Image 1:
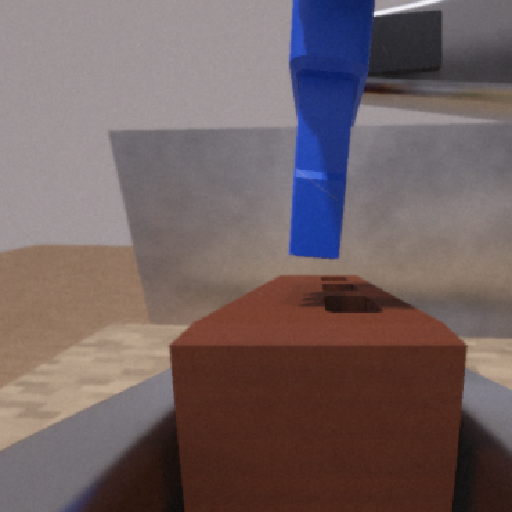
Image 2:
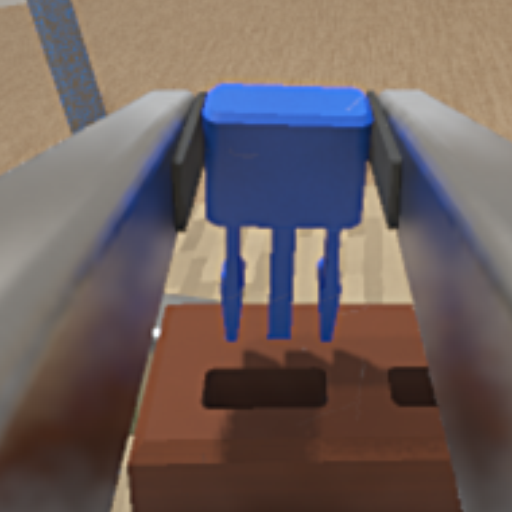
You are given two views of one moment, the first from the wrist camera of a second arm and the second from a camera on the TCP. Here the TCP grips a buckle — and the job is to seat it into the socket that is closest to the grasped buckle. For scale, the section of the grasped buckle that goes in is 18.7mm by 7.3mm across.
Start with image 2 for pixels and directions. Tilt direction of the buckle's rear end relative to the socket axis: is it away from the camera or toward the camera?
Toward
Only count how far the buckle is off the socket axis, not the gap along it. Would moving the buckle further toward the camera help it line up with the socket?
Yes
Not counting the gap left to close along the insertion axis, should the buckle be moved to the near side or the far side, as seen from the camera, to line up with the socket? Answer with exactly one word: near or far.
near
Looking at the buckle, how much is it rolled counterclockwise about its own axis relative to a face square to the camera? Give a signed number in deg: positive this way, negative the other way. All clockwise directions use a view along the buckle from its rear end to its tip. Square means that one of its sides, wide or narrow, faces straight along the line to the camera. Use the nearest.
1
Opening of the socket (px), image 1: (349, 303)
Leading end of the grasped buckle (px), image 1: (314, 257)
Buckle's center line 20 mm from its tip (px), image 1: (324, 126)
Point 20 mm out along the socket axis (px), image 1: (352, 173)
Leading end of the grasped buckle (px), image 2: (279, 324)
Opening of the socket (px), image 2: (265, 387)
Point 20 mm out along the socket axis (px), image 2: (266, 284)
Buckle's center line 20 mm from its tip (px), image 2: (283, 226)
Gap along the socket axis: 7.4 mm
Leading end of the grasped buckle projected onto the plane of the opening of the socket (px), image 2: (278, 359)
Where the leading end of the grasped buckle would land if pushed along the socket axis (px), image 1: (314, 301)
